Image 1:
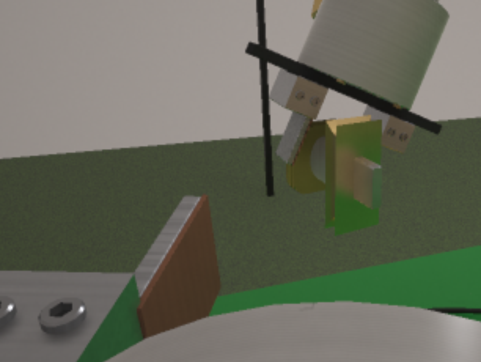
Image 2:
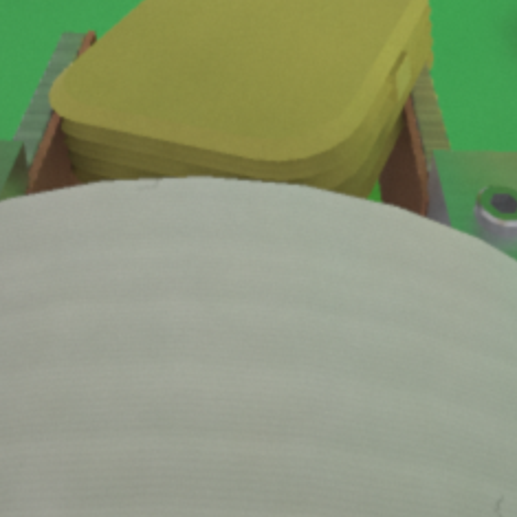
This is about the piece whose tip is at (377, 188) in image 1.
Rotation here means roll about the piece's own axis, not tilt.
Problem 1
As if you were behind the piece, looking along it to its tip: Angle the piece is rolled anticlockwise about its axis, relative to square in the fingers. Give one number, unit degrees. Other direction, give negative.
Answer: -25

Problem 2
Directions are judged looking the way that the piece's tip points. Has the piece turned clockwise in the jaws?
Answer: yes

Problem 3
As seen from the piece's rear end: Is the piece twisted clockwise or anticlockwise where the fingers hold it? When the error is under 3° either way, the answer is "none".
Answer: clockwise

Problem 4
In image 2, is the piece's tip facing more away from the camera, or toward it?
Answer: away
